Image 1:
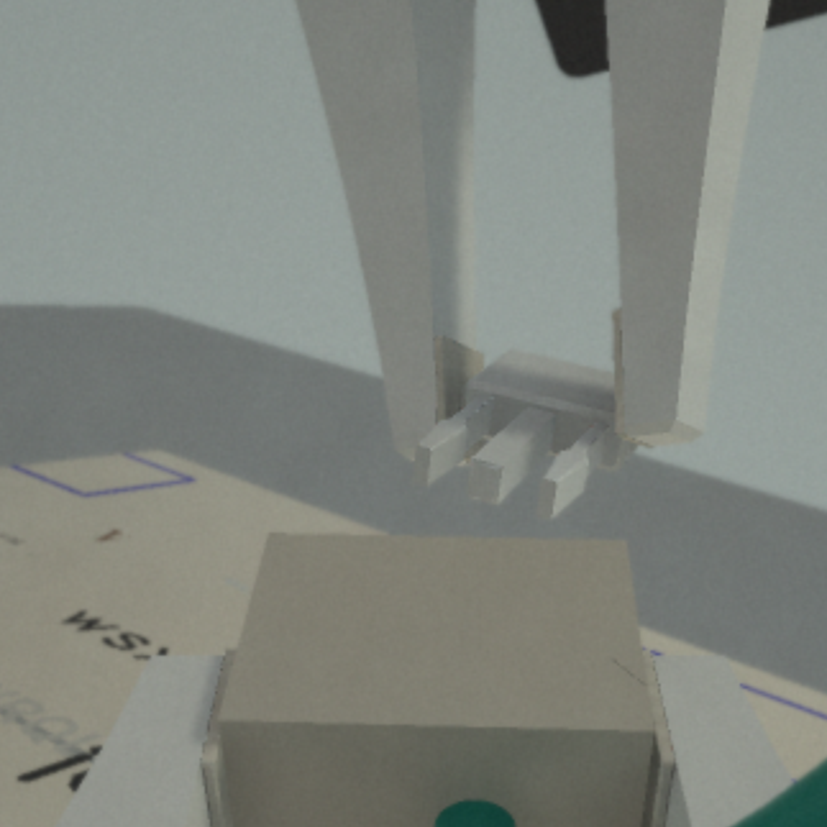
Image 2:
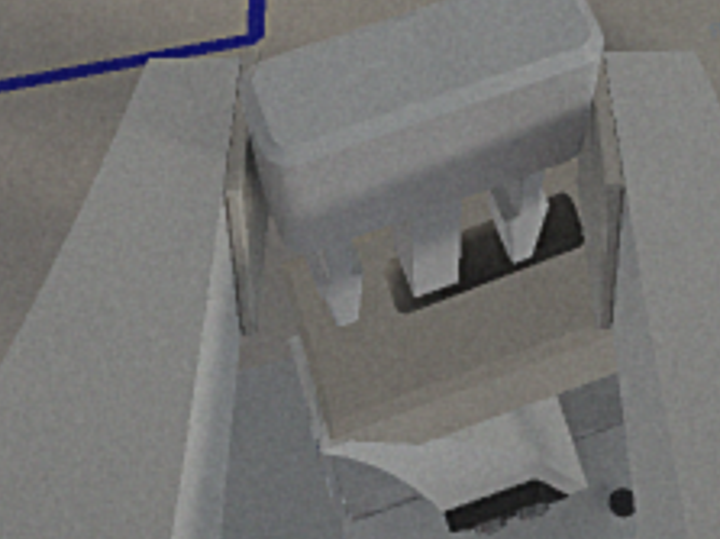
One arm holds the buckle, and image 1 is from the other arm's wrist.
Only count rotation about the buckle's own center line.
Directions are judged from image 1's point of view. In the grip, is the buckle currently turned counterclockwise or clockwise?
clockwise
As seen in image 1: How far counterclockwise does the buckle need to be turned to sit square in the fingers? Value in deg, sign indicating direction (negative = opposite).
+20
